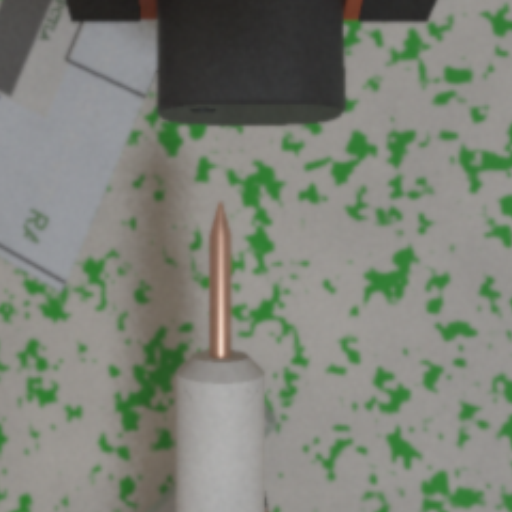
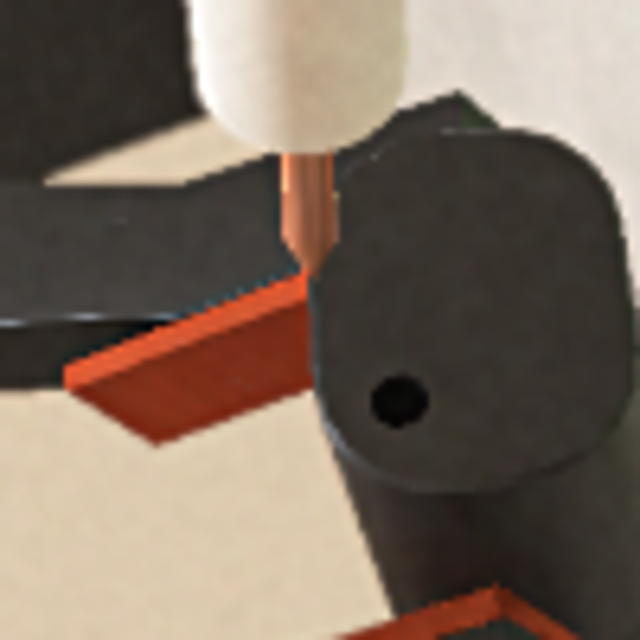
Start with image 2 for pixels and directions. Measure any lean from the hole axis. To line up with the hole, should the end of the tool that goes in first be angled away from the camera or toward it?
toward

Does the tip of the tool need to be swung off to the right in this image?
Yes.

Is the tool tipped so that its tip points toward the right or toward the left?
Its tip points toward the left.

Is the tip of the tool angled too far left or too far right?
Too far left

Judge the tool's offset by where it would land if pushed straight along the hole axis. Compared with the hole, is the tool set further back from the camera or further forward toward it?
Further back

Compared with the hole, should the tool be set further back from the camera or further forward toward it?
Further forward

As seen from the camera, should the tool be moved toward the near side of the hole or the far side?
near

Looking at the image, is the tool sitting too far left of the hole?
Yes

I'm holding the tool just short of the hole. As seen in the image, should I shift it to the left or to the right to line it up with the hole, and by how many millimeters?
To the right, 3 mm
